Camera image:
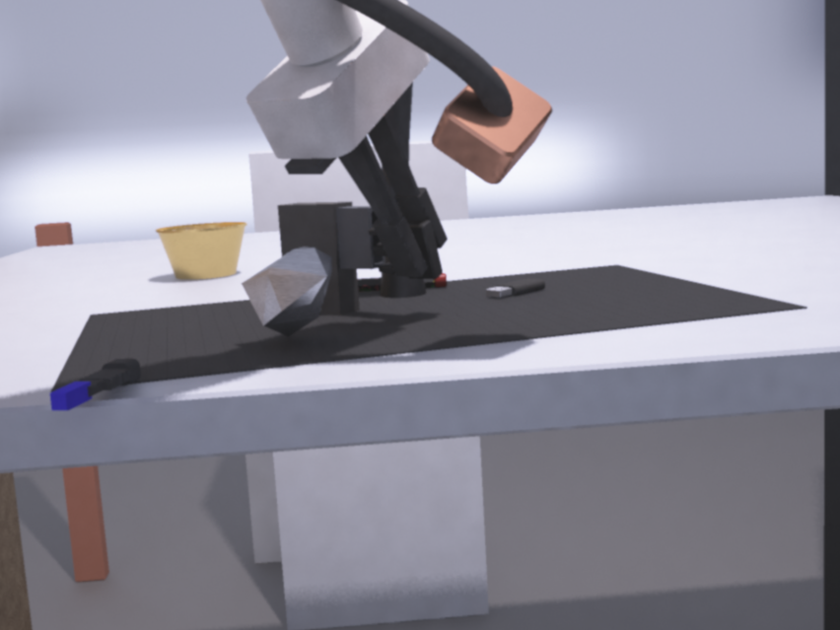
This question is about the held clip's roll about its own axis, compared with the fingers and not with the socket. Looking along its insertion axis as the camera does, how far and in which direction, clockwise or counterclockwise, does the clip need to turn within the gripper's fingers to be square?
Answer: It needs to turn 16.2° counterclockwise in the fingers.
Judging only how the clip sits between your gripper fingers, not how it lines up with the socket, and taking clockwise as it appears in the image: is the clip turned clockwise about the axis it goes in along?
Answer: Yes
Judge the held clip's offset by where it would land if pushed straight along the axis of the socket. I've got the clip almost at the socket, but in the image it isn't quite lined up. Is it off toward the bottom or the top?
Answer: bottom
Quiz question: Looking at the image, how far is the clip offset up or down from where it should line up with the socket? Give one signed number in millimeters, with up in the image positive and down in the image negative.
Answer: -7.2 mm
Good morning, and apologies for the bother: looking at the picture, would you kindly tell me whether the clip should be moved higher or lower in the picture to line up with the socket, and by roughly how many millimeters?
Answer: Higher, by 7.2 mm
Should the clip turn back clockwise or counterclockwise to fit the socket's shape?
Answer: clockwise
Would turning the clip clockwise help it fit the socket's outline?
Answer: Yes.
